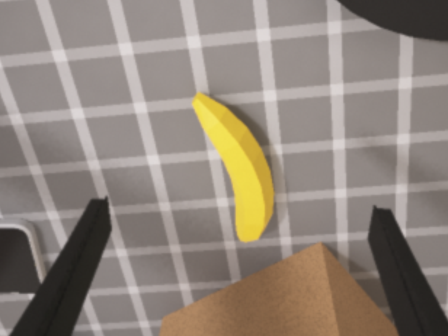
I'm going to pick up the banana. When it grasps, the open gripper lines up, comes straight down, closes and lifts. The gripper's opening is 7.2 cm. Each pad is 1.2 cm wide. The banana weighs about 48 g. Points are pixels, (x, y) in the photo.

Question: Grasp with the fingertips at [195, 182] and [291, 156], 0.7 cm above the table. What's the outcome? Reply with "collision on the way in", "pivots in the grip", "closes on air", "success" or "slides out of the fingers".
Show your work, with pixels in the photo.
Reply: Way in: clear.
The fingers overlap it by 1.7 cm from their tips.
Width at the pads: 2.8 cm
Once gripped, the pads press on it about 5° from head-on.
Weight: about 48 g
Center of mass: [243, 175], 0.5 cm horizontally from the middle of where it's gripped
The pads can hold that.
Answer: success
